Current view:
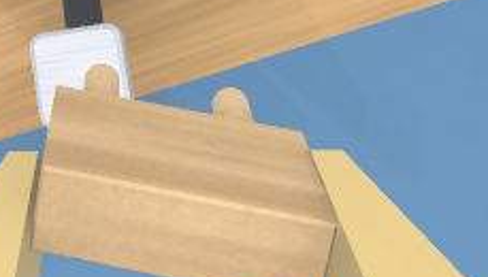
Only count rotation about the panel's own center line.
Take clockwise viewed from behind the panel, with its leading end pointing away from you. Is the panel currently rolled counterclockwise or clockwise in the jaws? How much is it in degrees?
clockwise, 12°
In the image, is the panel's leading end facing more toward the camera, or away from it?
away
